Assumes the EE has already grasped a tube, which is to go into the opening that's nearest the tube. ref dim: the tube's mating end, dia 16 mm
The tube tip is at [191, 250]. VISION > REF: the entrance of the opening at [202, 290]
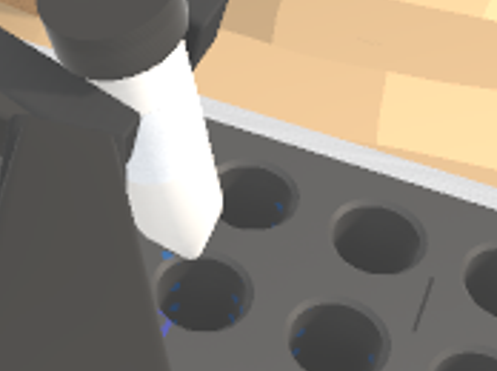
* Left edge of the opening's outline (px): [156, 285]
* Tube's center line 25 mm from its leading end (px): [165, 168]
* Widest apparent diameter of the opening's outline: 92 px
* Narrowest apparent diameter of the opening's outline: 74 px
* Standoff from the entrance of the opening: 10.7 mm
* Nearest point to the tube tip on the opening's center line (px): [205, 256]
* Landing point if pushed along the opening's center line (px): [188, 283]
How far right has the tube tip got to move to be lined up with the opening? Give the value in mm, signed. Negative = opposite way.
+2.7
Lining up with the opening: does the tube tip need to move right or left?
Right
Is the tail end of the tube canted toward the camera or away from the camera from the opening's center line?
Toward
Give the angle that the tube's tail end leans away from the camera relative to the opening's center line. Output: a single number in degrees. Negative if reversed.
-6
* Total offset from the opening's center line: 3.0 mm
